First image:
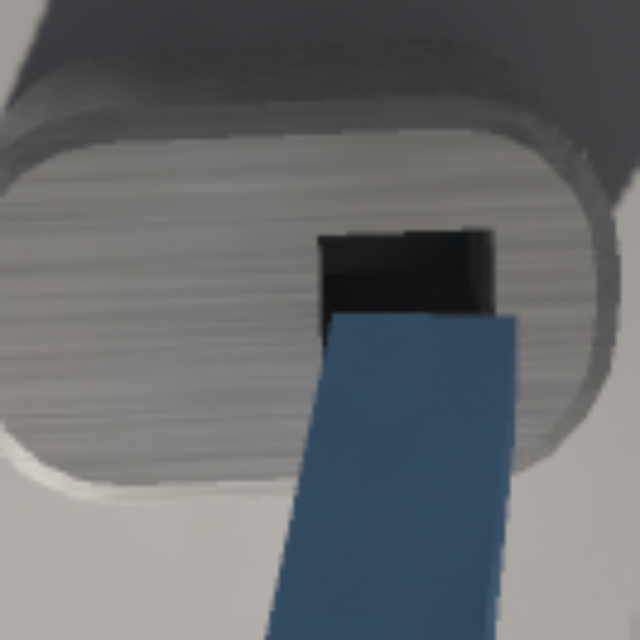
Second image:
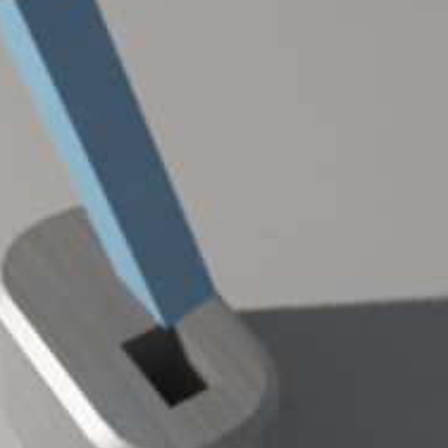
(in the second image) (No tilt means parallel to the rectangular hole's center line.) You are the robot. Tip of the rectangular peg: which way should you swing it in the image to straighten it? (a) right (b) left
b

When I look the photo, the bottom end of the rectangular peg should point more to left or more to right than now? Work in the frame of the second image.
left

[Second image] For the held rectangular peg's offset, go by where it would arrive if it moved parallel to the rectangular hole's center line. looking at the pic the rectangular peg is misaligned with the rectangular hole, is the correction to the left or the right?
to the right

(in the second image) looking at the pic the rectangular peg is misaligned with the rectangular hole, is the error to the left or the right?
to the left
